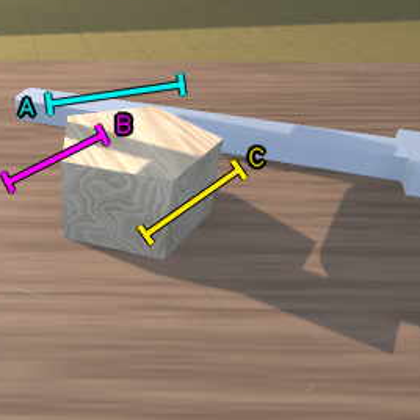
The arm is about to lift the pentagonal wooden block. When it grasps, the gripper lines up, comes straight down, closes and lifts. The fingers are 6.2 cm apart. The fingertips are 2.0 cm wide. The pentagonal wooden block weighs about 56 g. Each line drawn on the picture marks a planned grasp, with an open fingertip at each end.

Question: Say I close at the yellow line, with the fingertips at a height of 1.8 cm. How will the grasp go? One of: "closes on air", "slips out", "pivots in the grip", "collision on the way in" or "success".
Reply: success
